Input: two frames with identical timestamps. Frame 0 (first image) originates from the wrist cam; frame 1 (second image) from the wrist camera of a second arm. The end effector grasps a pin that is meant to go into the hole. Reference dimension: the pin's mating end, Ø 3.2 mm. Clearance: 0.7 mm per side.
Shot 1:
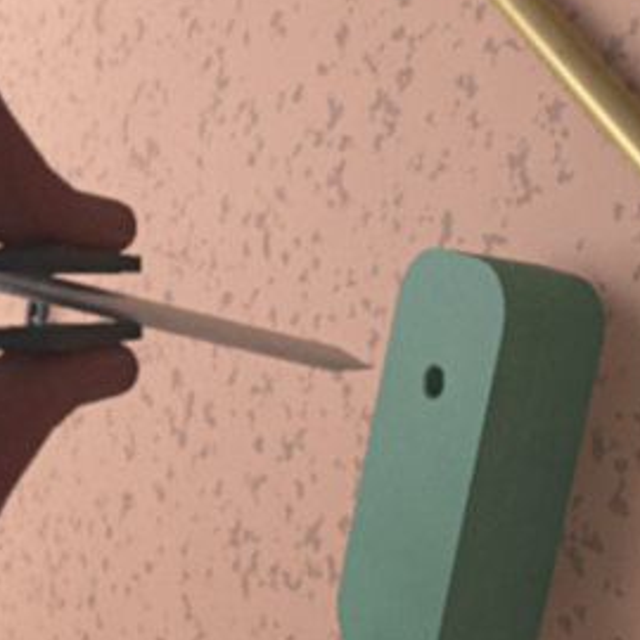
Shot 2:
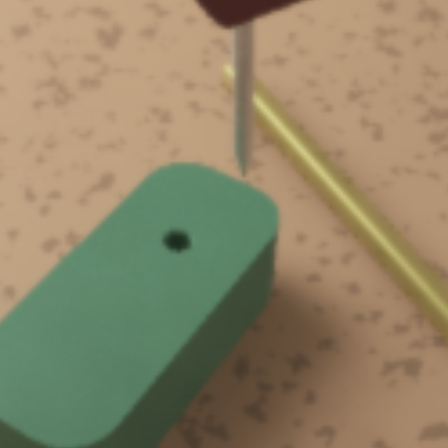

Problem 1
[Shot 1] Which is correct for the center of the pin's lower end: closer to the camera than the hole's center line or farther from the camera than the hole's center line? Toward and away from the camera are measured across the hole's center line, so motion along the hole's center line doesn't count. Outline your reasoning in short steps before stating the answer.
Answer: Shot 1: tip at (369,367), hole at (433,382)
Shot 2: tip at (243,176), hole at (178,240)
Let g be the gap along the axis, d the offset away from shot 1's camera, and s the offset downward in shot 1
s ≈ -1.1 mm
In shot 1 it looks 8.0 mm out along the axis: 0.81 g + 0.59 d = 8.0
In shot 2 it looks 9.6 mm across the axis (right is positive): -0.94 d - 0.35 s = 9.6
Solving: g = 17.0 mm, d = -9.8 mm
=> closer
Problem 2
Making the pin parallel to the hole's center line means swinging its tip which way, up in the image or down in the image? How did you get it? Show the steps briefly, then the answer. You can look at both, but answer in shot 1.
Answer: Tip at (369,367)
30 mm back along its center line: (133,310)
If it were straight, that would be at (138,347)
The difference has a component of 36.9 px up in the image
At about 9.11 px/mm, that's 36.9 / 9.11 = 4.1 mm
Its back end leans asin(4.1 / 30) = 8° that way, so its tip points down in the image
=> up
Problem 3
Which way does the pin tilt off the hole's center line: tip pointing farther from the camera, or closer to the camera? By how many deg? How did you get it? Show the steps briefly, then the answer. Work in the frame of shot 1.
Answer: If it were straight, the pin would be seen about 57° from end-on
It's seen about 64° from end-on
Its back end leans 64 - 57 = 7° farther from the camera, so its tip points closer to the camera
=> 7° closer
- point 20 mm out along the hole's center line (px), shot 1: (307,371)
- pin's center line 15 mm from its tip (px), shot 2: (243,88)
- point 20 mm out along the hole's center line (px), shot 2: (181,148)
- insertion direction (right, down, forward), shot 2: [-0.03, 0.75, 0.66]
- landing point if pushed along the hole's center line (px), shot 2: (237,253)
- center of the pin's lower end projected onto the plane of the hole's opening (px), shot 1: (478,377)
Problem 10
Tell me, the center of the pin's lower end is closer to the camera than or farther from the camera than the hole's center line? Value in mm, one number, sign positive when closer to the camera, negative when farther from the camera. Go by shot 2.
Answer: 2.0
